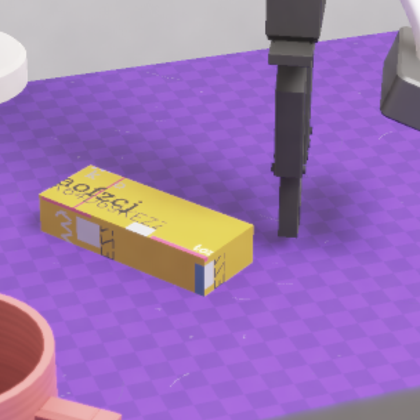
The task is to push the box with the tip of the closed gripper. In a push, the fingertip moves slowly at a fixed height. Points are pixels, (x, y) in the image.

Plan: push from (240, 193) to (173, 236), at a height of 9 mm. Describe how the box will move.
It slides, and turns clockwise by about 20° (seen from above).
